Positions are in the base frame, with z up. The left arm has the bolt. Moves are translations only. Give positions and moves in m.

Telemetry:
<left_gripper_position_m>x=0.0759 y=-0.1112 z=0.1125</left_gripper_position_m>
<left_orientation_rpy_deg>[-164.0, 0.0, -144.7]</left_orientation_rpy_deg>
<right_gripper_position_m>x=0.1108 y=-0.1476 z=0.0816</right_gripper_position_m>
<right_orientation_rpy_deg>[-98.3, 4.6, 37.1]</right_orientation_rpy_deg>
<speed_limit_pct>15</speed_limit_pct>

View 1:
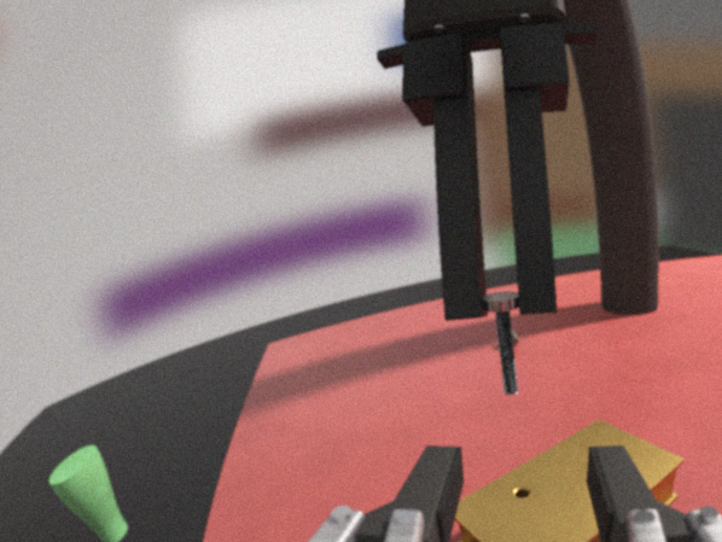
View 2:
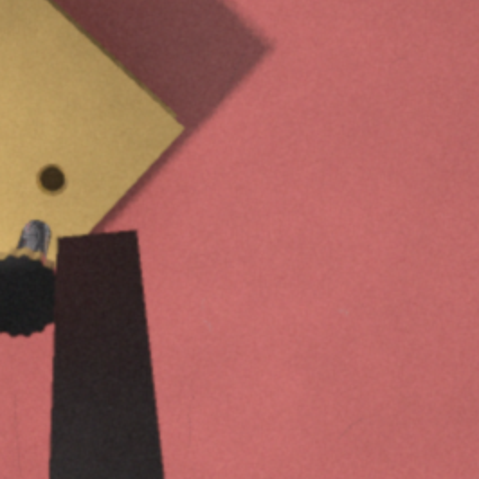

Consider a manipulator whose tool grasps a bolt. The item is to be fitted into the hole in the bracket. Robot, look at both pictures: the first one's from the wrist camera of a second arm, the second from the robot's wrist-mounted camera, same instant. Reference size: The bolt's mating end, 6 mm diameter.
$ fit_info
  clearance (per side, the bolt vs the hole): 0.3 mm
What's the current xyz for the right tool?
x=0.1108 y=-0.1476 z=0.0816
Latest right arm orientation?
[-98.3, 4.6, 37.1]
